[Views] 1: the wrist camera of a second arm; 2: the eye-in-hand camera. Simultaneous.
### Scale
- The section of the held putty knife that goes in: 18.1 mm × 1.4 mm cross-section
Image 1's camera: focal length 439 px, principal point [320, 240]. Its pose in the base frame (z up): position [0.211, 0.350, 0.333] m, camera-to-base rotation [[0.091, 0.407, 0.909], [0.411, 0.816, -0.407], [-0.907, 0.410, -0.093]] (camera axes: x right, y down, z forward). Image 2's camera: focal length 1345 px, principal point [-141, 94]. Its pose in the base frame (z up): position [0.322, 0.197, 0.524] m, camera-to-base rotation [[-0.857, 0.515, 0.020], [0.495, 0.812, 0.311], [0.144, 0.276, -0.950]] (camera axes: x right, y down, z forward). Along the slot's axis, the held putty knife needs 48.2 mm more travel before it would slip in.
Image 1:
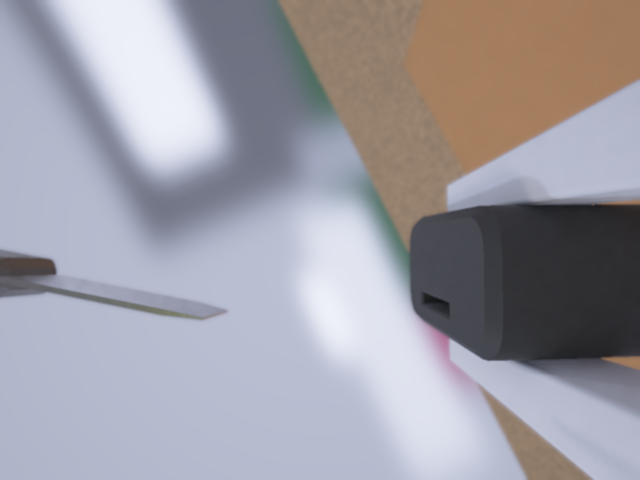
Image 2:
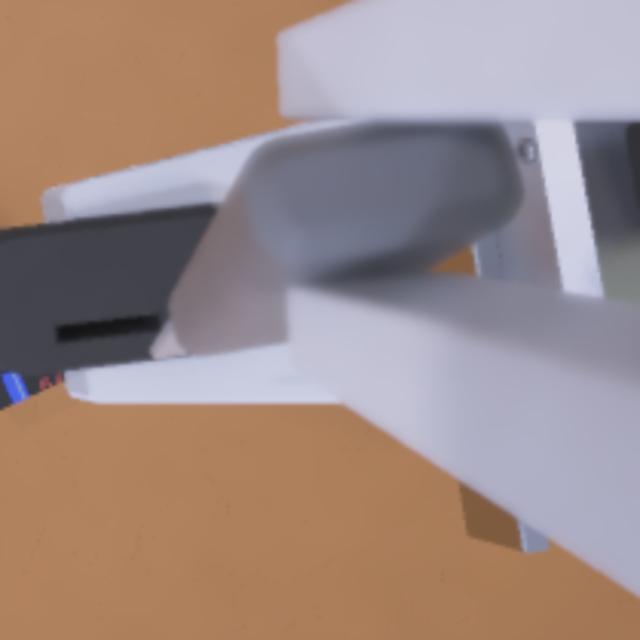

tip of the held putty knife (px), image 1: [216, 314]
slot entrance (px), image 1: [433, 303]
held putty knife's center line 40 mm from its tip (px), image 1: [48, 281]
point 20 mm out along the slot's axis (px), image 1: [346, 305]
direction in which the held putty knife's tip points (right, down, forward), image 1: [0.98, 0.17, -0.13]
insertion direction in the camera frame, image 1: [1.00, -0.01, 0.05]
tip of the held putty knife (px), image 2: [209, 347]
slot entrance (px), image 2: [109, 327]
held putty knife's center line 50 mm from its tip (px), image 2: [253, 305]
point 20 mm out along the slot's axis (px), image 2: [137, 333]
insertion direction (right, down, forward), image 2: [-0.06, 0.12, 0.99]
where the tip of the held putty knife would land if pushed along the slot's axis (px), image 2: [126, 331]
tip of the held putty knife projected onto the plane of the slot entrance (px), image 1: [438, 309]
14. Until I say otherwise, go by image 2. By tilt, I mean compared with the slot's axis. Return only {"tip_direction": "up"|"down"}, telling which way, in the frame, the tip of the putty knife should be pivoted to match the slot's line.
{"tip_direction": "up"}
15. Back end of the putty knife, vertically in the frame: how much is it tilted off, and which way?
9°, up
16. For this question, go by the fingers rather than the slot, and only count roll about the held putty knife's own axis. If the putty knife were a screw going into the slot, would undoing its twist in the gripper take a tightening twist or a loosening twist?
It would take a tightening twist of 9 degrees.
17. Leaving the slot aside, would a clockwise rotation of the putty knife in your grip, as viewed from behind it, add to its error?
No
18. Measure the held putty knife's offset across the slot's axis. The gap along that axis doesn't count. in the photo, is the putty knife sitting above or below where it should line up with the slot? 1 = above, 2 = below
2
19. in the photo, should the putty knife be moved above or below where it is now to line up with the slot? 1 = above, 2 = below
1
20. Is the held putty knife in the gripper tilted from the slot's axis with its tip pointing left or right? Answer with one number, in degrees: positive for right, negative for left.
12
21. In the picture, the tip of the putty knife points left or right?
right
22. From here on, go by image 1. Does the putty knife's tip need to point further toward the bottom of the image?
No
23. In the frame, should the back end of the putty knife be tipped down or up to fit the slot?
down
